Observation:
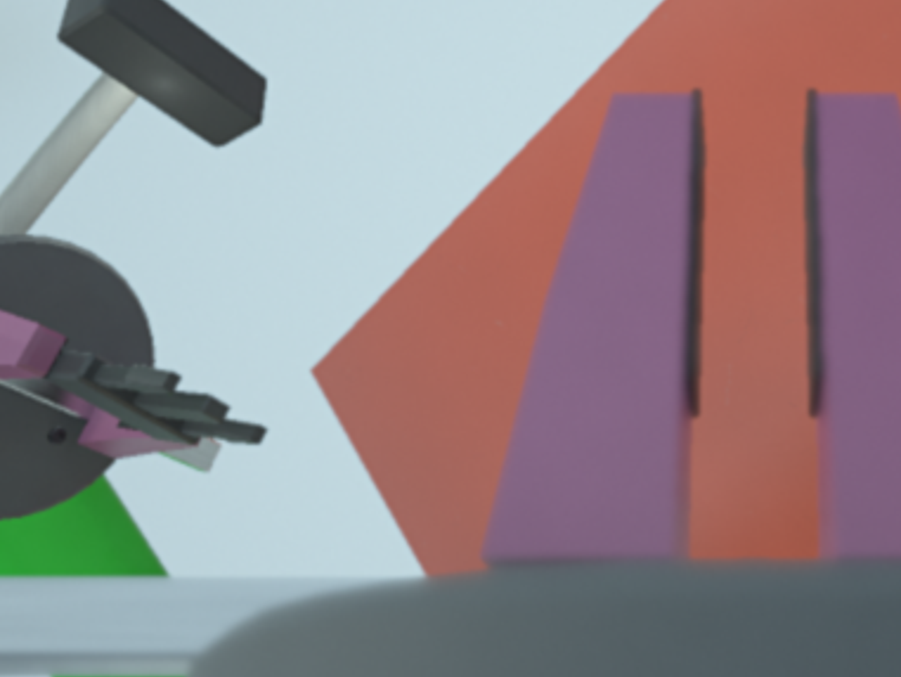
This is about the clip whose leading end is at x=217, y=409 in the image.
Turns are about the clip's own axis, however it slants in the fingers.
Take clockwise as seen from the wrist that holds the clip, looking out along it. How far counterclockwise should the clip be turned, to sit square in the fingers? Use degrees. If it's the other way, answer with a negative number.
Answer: -5
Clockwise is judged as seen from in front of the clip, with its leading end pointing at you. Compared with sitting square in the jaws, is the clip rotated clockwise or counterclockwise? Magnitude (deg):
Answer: 5° clockwise
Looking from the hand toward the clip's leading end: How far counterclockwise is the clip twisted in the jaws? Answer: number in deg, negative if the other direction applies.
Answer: 5
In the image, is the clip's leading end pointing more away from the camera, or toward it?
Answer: toward
